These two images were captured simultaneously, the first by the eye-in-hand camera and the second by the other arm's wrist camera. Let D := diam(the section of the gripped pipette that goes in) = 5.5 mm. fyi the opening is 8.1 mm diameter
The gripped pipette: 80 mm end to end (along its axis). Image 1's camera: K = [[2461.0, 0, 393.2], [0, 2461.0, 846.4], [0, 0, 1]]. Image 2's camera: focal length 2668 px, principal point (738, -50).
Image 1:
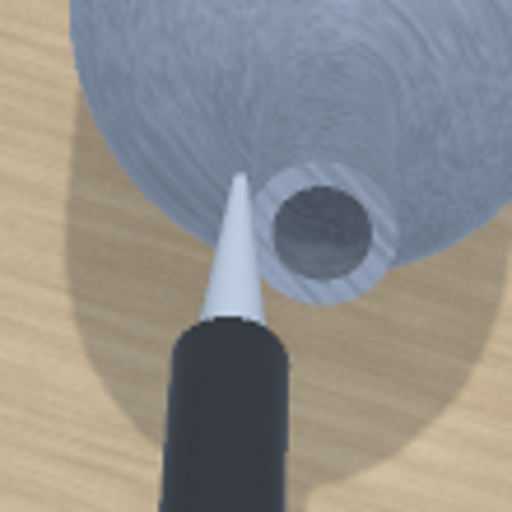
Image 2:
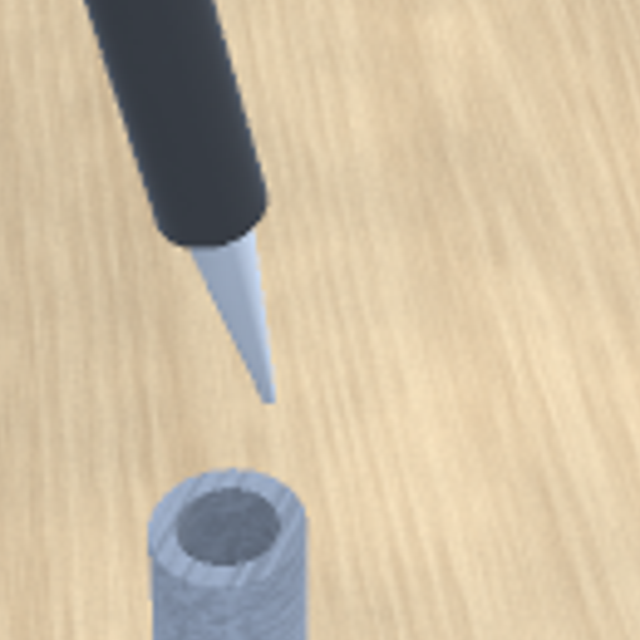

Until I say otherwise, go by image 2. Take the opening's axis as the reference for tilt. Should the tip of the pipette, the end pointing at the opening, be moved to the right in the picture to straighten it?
No
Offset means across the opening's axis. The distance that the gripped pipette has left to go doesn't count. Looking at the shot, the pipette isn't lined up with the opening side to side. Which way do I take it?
Left
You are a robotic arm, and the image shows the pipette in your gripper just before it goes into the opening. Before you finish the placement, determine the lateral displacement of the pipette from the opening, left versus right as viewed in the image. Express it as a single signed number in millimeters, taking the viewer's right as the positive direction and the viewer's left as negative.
+3.5 mm
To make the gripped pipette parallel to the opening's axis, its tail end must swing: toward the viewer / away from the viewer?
away
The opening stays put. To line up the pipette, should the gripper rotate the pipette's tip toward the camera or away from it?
Rotate the tip 5° toward the camera.
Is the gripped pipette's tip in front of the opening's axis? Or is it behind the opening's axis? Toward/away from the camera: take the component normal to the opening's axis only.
behind
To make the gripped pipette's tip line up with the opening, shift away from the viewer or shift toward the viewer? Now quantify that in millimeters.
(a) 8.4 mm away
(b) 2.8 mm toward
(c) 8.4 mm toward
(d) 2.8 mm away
c
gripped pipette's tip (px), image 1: (240, 179)
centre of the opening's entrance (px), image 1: (322, 234)
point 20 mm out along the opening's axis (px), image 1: (318, 346)
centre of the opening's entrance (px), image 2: (227, 526)
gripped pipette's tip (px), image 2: (269, 399)
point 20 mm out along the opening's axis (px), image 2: (222, 340)
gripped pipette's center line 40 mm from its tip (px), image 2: (161, 38)
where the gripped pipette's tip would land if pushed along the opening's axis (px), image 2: (270, 445)
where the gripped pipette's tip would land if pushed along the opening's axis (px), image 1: (242, 153)
